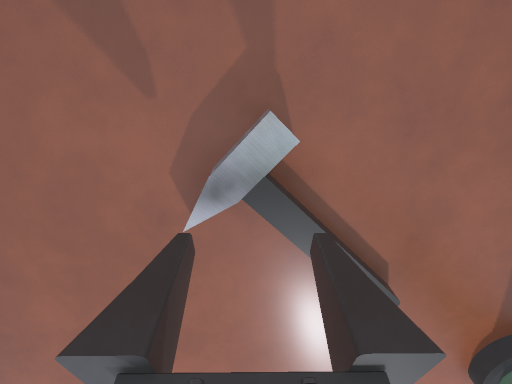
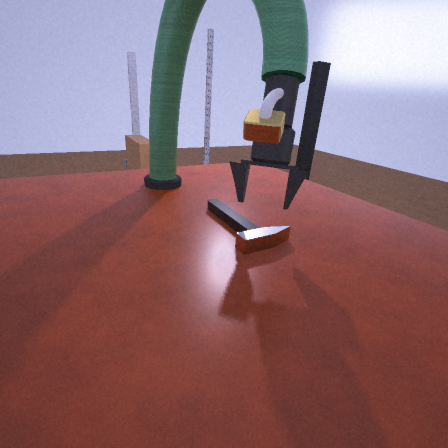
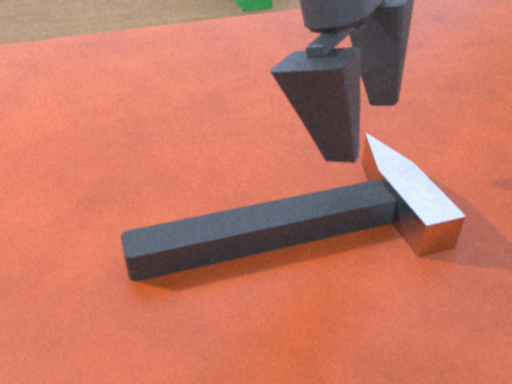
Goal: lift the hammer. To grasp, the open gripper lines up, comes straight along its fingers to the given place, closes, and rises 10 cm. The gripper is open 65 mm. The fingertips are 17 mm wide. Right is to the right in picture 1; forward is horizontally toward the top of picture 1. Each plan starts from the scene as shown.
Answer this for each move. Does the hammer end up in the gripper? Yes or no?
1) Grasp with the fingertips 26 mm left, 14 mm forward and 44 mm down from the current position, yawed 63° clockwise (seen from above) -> Yes
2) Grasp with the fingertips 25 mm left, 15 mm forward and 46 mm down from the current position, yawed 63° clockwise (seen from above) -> Yes
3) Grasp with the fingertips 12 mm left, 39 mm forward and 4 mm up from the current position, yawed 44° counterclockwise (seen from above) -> No
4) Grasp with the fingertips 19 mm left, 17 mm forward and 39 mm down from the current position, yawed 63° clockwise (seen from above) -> Yes
